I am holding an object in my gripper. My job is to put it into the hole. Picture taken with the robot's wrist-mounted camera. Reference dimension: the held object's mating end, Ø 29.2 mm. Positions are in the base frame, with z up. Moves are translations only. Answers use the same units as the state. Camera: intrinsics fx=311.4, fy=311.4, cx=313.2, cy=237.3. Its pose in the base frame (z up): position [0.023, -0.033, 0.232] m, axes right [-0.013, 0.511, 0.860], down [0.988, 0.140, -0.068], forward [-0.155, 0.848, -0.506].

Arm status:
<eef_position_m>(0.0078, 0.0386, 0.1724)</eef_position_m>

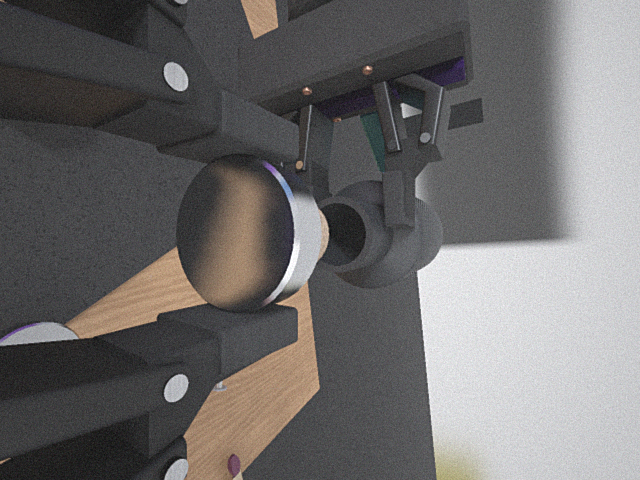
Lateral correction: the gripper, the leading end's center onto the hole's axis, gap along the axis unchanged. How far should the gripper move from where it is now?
(-0.0002, -0.0001, -0.0034)
